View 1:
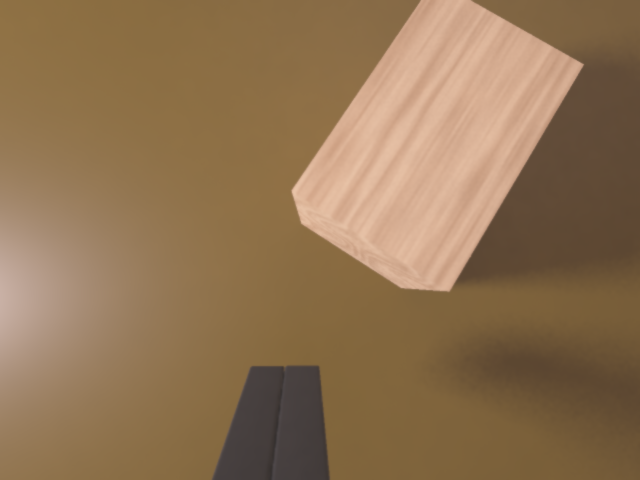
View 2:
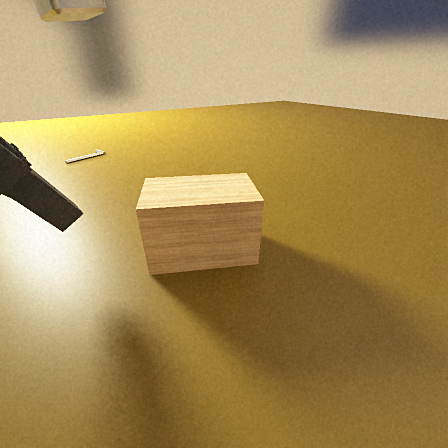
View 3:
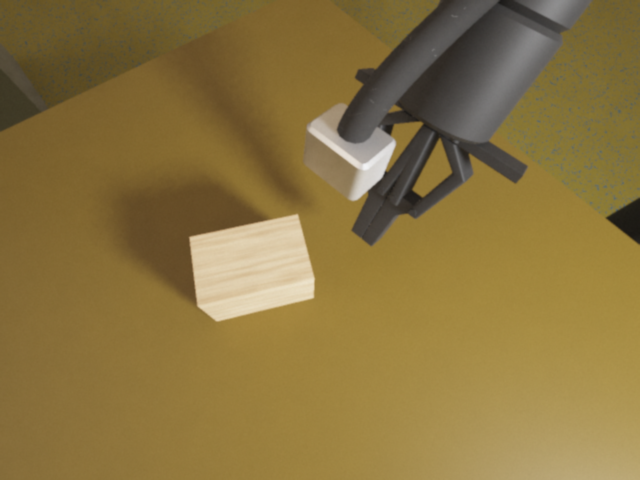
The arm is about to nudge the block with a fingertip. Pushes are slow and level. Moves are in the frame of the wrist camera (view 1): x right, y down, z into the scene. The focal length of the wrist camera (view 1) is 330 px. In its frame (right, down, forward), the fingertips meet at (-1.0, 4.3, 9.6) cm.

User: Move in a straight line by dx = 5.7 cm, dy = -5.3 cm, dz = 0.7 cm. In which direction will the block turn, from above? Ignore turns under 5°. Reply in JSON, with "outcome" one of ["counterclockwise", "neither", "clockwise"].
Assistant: {"outcome": "counterclockwise"}
